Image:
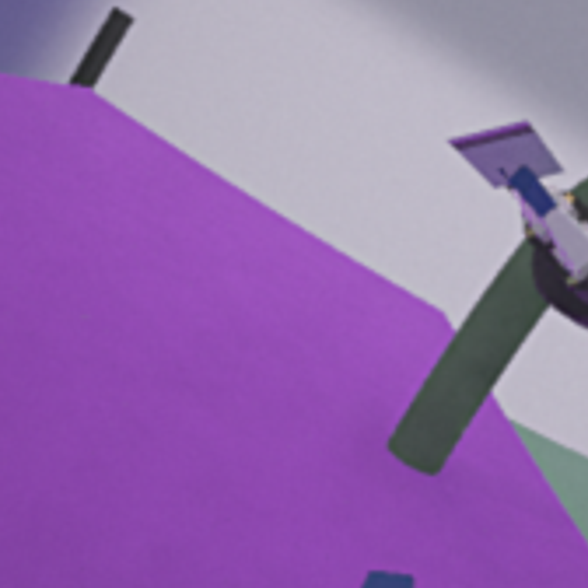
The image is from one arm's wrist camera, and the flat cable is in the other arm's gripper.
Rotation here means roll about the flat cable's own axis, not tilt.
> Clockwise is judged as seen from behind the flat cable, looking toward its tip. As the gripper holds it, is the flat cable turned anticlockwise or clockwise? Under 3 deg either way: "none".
anticlockwise
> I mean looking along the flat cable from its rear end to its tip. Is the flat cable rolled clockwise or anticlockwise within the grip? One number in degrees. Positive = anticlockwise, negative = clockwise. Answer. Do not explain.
31
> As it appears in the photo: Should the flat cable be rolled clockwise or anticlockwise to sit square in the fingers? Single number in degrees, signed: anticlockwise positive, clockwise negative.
31
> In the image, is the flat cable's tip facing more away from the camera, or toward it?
toward
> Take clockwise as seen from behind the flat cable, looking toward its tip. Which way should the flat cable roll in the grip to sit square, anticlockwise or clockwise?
clockwise
